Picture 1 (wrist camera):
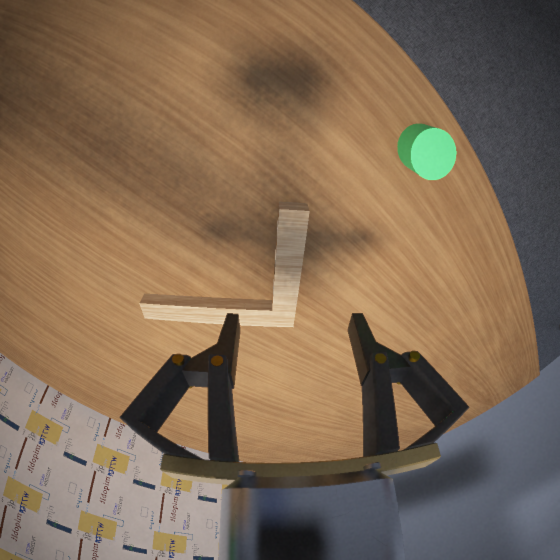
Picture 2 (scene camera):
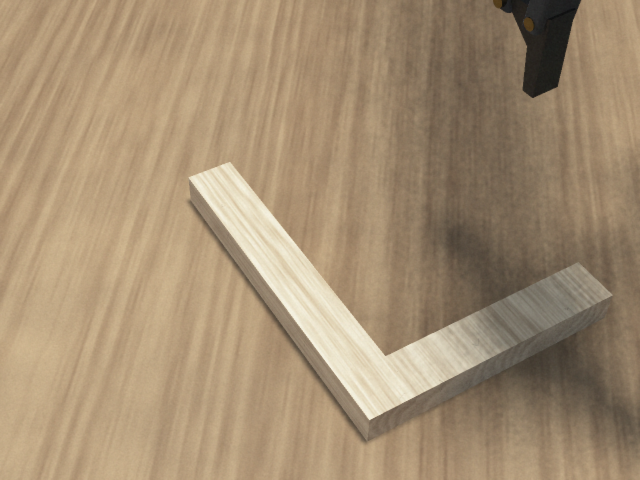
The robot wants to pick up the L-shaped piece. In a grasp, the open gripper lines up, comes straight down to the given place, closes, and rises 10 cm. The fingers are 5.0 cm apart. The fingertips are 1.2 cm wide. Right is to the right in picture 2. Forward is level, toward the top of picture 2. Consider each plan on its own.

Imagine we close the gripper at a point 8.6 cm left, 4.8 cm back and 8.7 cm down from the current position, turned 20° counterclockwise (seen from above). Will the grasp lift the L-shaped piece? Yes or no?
No

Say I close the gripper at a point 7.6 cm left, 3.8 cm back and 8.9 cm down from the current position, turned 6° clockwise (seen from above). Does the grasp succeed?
No.

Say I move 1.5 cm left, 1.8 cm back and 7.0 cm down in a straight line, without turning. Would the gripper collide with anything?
No

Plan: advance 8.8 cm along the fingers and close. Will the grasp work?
Yes.

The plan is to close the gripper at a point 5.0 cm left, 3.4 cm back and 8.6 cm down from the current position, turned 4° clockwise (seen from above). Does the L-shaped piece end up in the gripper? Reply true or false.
true

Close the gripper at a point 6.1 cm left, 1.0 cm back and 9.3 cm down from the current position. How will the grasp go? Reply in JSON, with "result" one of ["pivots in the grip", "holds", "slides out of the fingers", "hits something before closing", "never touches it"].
{"result": "hits something before closing"}

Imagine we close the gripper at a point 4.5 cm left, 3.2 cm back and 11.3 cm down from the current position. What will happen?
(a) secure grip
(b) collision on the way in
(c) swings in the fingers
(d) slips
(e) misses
b

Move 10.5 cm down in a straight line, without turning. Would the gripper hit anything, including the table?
Yes
